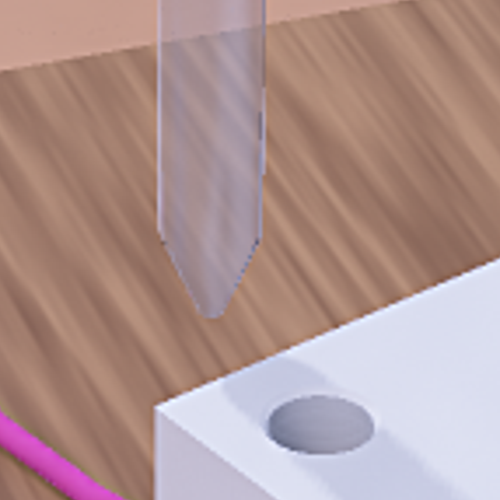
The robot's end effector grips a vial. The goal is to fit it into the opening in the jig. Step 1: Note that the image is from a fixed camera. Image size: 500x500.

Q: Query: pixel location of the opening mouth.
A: (320, 419)
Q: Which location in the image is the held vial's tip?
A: (210, 311)
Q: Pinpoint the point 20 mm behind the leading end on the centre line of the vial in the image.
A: (211, 192)
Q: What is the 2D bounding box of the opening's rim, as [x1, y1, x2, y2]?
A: [267, 389, 374, 450]
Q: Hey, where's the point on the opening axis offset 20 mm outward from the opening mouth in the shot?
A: (322, 301)
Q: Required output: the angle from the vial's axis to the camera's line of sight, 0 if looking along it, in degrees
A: 57.1
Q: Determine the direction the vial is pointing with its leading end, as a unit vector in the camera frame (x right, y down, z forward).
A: [0.00, 0.76, 0.65]
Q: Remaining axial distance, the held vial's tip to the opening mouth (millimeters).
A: 3.1 mm
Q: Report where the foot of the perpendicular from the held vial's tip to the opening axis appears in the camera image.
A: (321, 401)
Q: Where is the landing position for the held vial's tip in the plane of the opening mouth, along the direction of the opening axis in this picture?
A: (210, 329)
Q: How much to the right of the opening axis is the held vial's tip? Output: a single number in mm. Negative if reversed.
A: -16.0
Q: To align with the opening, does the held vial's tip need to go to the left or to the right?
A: Right
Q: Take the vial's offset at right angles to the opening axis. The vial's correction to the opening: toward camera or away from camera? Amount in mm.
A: Toward camera, 23.2 mm.
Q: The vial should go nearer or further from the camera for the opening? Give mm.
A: Nearer, 23.2 mm.
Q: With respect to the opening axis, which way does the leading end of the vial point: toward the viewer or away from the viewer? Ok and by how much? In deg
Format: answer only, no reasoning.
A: 0.1° toward
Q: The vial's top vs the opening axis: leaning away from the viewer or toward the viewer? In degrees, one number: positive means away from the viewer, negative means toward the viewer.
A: 0.1
